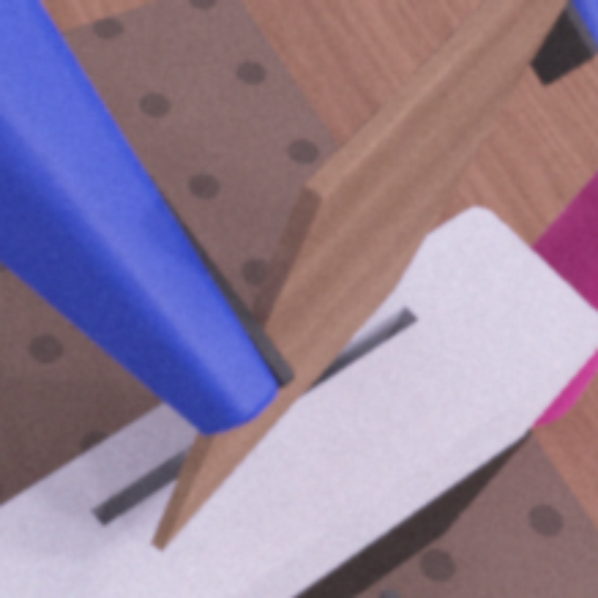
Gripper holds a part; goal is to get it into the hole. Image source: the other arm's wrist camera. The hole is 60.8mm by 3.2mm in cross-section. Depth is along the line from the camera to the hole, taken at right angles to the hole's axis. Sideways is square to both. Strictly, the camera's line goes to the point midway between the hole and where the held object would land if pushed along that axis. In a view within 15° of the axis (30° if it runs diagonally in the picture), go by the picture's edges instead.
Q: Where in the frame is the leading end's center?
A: [279, 410]
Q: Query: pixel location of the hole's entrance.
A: [260, 411]
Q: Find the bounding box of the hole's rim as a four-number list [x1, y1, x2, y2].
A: [89, 305, 420, 527]
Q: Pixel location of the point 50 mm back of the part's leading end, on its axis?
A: [424, 137]
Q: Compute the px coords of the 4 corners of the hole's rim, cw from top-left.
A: [89, 510], [406, 305], [420, 319], [103, 527]
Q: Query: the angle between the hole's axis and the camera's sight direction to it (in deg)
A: 34.4 degrees
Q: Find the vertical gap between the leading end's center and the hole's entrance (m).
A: 0.003 m
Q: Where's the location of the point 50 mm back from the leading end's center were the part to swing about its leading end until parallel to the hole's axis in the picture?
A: [401, 148]
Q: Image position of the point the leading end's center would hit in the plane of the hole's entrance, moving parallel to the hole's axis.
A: [273, 423]
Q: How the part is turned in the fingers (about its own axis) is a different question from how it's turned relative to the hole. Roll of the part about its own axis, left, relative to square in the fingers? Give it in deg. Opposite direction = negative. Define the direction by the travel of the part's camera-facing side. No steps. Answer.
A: -0.9
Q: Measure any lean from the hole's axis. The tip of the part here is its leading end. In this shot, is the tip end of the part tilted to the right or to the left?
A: It's tilted to the left.
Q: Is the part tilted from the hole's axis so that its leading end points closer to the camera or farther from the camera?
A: Closer
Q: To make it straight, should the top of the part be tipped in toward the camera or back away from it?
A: It should be tipped 3.0 degrees in toward the camera.
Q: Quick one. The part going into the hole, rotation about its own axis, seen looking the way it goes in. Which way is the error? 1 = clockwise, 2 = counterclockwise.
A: 2
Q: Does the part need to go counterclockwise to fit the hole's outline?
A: No
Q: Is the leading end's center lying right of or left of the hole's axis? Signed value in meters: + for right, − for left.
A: 0.002
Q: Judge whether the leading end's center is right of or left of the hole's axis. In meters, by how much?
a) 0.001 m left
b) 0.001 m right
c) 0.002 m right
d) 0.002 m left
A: c
